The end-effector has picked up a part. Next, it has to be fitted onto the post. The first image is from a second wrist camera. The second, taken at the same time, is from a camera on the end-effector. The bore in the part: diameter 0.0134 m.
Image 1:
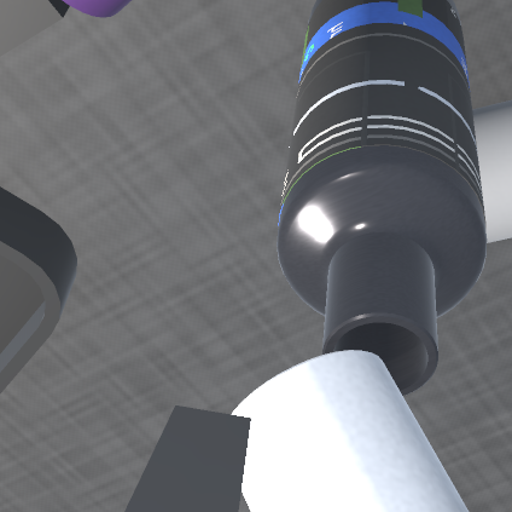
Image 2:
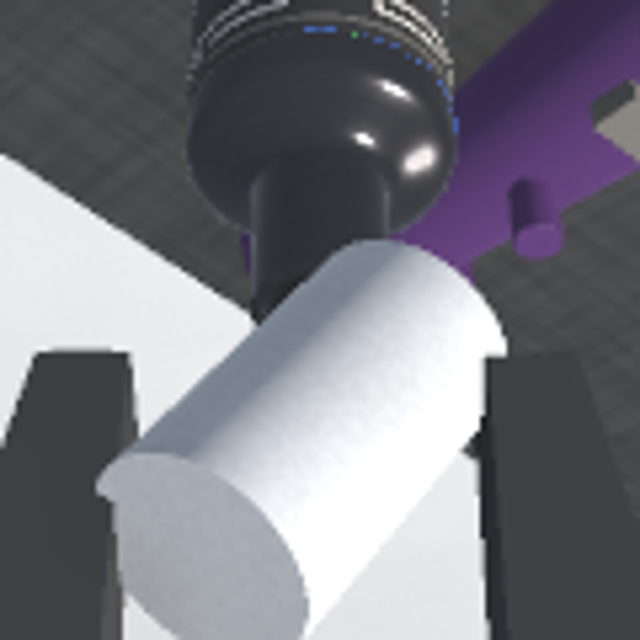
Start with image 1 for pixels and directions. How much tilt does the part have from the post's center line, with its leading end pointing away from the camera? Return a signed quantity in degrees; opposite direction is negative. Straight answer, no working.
-19
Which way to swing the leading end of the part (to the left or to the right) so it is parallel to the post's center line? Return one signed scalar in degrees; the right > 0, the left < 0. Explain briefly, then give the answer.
Leading end at x=303, y=403
10 mm back along its center line: x=349, y=494
If it were straight, that would be at x=295, y=486
The difference has a component of 54.4 px to the right
At about 11.23 px/mm, that's 54.4 / 11.23 = 4.8 mm
Its back end leans asin(4.8 / 10) = 29° that way, so its leading end points to the left
Final answer: 29
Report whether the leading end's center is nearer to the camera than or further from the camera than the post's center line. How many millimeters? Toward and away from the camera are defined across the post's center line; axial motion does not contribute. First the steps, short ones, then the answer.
Image 1: leading end at x=303, y=403, post at x=380, y=358
Image 2: leading end at x=410, y=335, post at x=321, y=313
Let g be the gap along the axis, d the offset away from image 1's camera, and s the offset to the right in image 1
s ≈ -7.2 mm
In image 1 it looks 4.3 mm out along the axis: 0.68 g + 0.73 d + 0.04 s = 4.3
In image 2 it looks 1.8 mm out along the axis: 0.76 g - 0.64 d + 0.1 s = 1.8
Solving: g = 4.8 mm, d = 1.8 mm
Final answer: further, 1.8 mm
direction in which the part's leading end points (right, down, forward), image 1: [-0.45, -0.73, 0.52]
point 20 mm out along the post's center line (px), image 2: x=322, y=524
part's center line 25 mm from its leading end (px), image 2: x=229, y=527
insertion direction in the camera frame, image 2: [-0.01, -0.74, 0.67]
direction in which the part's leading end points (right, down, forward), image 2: [0.51, -0.48, 0.71]
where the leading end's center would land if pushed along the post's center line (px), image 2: x=407, y=288
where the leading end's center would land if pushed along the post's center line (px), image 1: x=306, y=368
